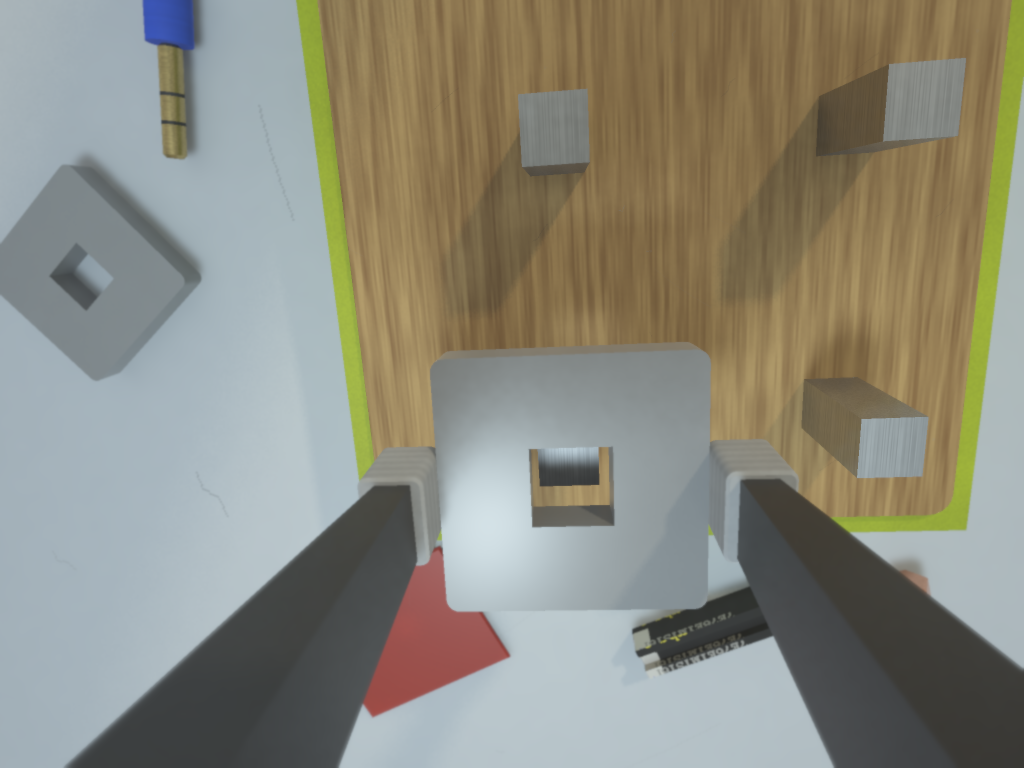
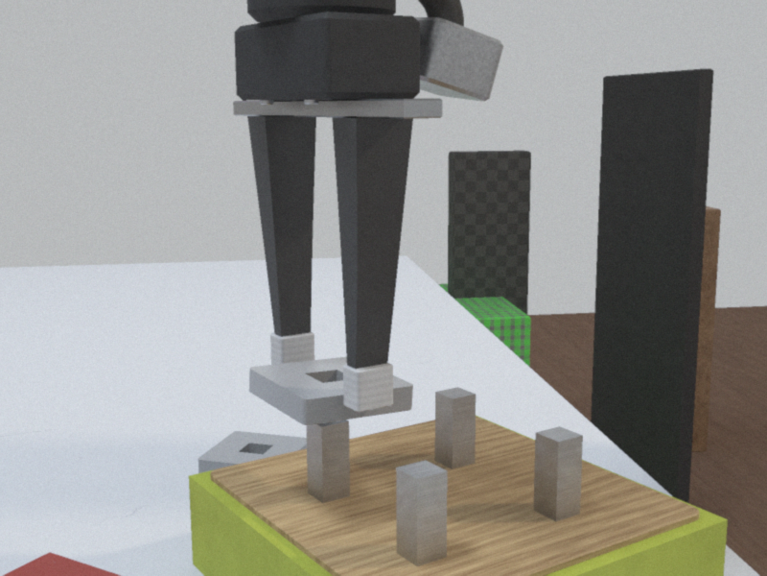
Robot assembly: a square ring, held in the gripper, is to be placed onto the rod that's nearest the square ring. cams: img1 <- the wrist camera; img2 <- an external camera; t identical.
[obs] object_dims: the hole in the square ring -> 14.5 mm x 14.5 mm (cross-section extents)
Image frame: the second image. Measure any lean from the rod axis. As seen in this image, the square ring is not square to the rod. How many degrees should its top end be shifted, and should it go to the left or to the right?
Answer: 3 degrees, to the left
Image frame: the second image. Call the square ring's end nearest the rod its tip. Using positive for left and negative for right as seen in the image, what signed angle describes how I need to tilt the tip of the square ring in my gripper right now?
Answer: -3°
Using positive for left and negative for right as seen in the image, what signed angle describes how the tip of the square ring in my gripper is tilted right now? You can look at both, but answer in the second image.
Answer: 3°
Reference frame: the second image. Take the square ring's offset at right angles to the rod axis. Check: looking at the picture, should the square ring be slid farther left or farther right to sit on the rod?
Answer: Farther left
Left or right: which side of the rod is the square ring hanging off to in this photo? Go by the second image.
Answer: right
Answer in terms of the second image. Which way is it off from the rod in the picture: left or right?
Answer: Right
